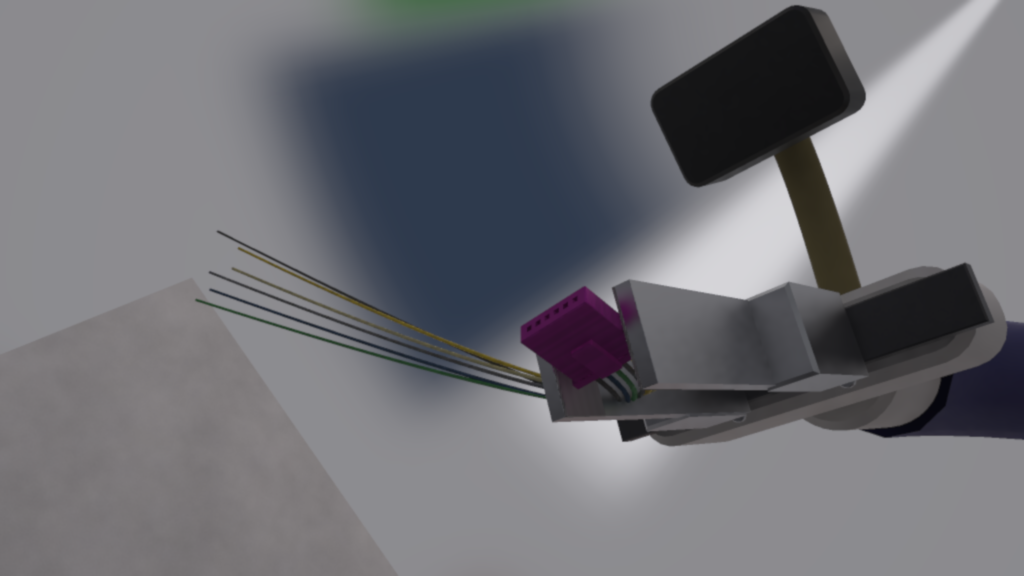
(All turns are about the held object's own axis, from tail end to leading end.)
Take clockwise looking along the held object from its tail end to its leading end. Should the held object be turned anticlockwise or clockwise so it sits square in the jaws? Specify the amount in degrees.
anticlockwise, 9 degrees
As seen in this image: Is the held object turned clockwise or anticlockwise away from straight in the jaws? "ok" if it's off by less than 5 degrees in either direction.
anticlockwise
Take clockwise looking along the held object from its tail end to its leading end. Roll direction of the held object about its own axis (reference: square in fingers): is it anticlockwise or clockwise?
clockwise
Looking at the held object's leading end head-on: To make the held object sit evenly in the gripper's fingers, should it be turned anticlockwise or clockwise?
clockwise
